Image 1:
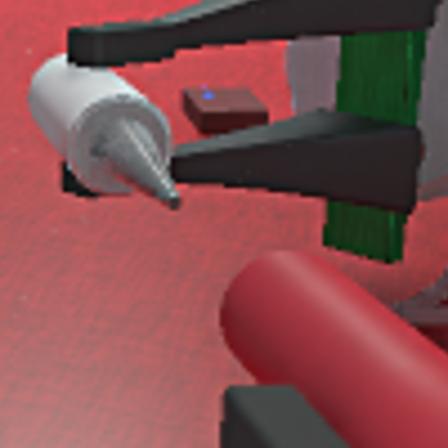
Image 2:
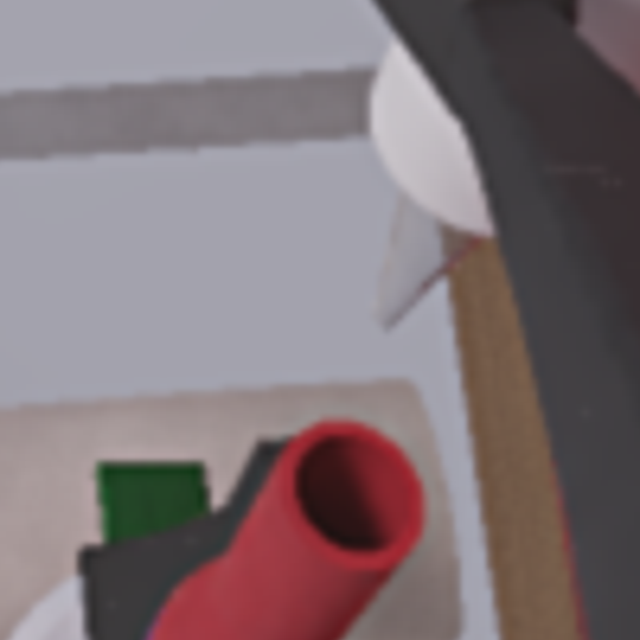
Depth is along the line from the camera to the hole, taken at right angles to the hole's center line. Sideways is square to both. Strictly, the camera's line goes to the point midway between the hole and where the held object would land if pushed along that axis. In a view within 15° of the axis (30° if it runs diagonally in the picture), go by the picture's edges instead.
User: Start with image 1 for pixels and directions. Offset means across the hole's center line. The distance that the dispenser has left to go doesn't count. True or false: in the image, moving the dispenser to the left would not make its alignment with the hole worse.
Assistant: False
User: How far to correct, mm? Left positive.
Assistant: -4 mm
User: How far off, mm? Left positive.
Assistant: 4 mm
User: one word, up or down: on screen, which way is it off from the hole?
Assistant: up
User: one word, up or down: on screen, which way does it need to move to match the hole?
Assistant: down
